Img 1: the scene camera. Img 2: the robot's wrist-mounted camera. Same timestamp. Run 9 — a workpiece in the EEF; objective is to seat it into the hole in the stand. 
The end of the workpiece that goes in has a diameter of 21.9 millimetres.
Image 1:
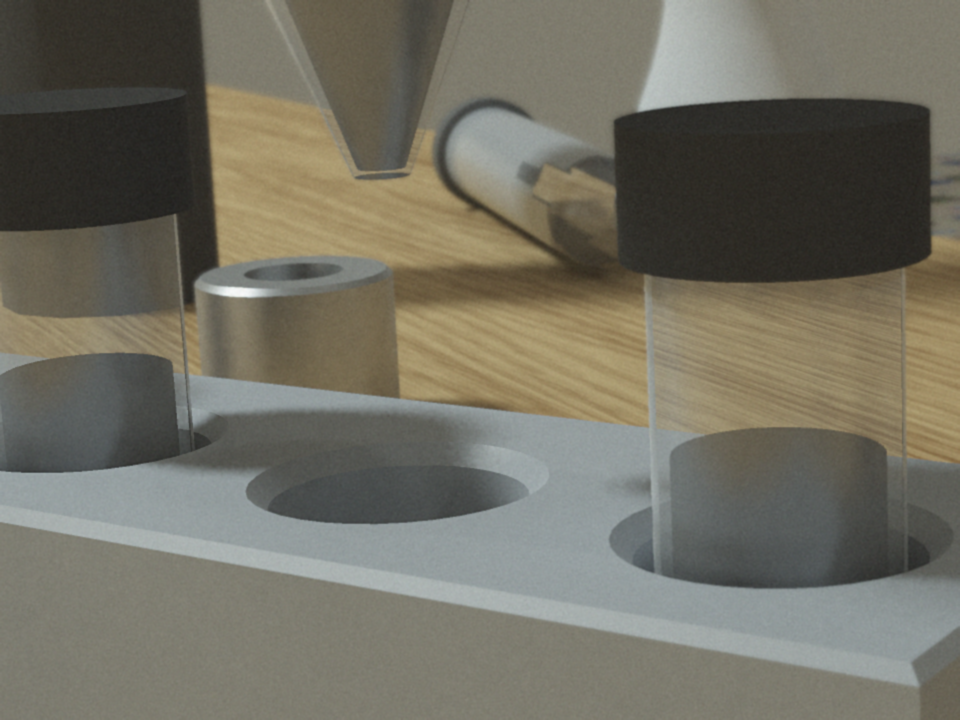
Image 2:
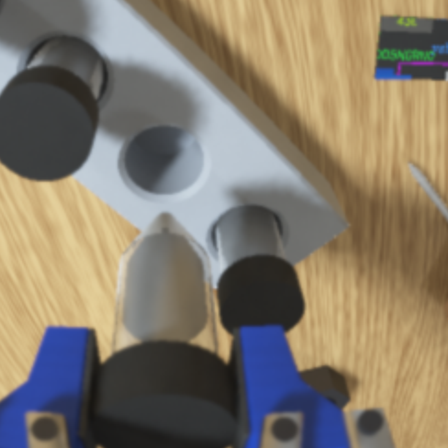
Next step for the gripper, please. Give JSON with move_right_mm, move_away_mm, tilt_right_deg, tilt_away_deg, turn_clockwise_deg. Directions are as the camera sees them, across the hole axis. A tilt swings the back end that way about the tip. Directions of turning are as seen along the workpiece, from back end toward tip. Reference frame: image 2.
{"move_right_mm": -0.3, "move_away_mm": 0.1, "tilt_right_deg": 0, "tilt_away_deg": 0, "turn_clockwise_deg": 0}
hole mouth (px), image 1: (397, 480)
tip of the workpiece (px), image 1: (382, 176)
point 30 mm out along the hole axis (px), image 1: (379, 175)
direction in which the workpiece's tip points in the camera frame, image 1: [0.05, 0.98, 0.21]
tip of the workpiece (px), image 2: (165, 220)
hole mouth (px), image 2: (164, 164)
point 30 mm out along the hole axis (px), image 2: (164, 220)
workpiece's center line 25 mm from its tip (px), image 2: (165, 283)
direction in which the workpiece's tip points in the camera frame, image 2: [0.01, -0.53, 0.85]
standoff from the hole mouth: 30 mm
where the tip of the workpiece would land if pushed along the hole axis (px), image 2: (165, 164)
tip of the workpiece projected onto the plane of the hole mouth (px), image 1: (400, 479)
